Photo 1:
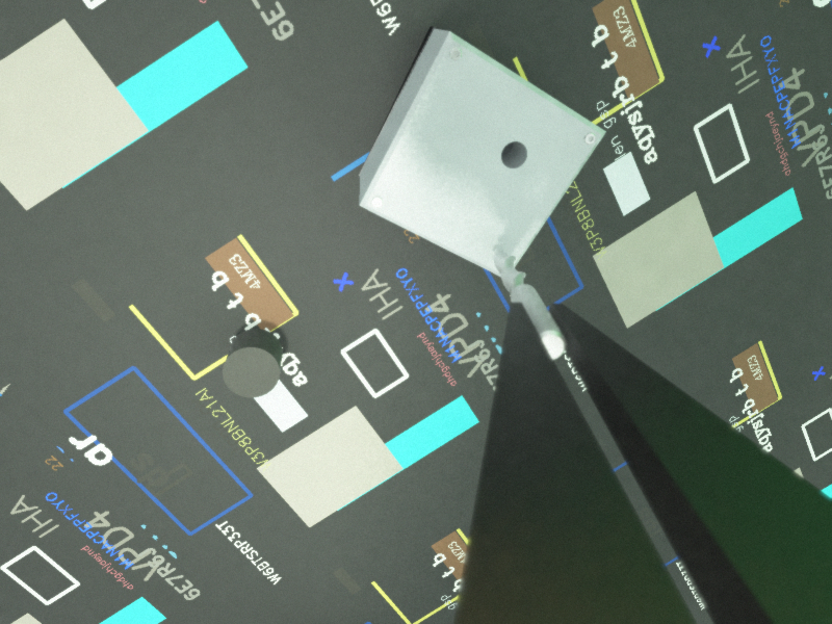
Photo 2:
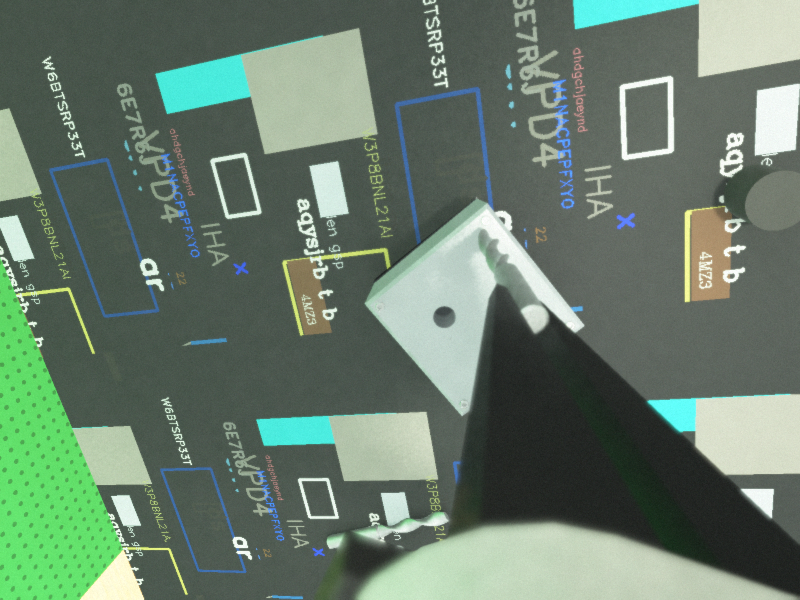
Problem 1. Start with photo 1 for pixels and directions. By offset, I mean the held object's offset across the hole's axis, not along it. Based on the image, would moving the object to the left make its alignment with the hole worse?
Yes

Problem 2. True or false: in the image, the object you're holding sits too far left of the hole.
True

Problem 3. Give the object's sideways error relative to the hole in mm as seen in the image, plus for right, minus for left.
-3 mm

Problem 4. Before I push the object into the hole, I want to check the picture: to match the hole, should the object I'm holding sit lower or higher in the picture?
higher

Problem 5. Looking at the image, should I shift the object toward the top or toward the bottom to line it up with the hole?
Shift it toward the top of the image.

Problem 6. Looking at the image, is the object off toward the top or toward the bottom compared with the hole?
It's off toward the bottom of the image.

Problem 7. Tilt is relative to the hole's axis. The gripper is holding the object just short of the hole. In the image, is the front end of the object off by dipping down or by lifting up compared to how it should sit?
down

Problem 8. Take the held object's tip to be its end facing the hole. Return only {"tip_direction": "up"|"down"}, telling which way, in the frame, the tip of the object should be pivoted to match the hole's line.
{"tip_direction": "up"}

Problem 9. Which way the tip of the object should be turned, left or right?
It should be turned to the left.
